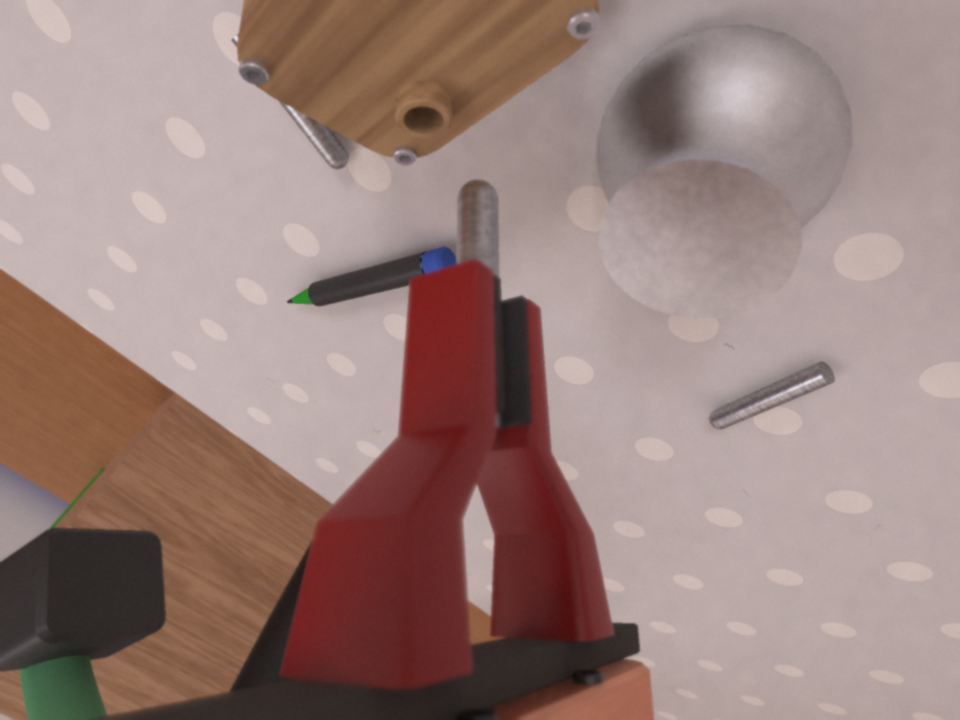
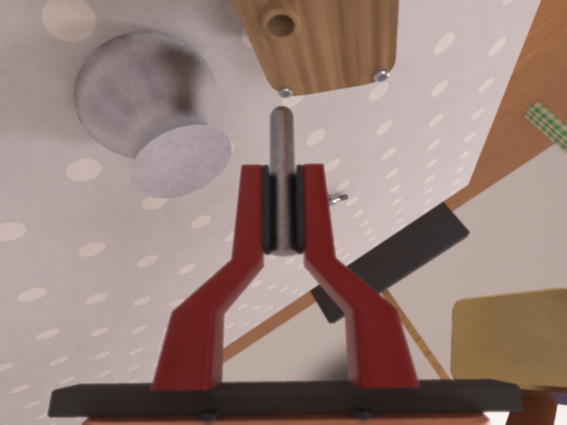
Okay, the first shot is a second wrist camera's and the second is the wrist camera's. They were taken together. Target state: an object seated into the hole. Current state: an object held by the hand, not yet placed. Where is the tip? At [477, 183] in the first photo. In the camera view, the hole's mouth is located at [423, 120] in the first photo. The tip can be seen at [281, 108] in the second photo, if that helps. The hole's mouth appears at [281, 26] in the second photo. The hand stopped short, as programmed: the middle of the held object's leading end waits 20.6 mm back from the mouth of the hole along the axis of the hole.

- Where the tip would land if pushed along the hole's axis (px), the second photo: [281, 57]

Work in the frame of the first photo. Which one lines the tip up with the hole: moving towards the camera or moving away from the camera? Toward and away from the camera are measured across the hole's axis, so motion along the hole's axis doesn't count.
Away

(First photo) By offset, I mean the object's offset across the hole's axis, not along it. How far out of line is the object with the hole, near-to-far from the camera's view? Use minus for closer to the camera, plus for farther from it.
-7.5 mm

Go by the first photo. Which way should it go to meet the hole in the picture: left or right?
Left

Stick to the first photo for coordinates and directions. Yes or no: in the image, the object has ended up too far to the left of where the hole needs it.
No
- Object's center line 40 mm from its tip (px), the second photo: [283, 225]
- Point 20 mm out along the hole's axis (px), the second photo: [281, 79]
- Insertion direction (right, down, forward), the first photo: [-0.01, -0.95, 0.32]
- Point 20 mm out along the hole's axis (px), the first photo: [421, 201]

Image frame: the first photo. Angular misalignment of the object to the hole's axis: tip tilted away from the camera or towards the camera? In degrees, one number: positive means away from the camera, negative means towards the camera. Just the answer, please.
0

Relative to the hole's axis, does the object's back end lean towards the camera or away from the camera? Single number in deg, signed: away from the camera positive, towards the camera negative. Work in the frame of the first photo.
0

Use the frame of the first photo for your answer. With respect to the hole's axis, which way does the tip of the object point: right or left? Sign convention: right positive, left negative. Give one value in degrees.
0
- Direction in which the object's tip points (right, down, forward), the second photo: [-0.01, -0.94, 0.34]
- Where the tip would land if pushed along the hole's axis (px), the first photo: [477, 97]
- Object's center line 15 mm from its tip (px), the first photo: [477, 252]
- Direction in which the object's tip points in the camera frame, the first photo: [0.00, -0.95, 0.33]
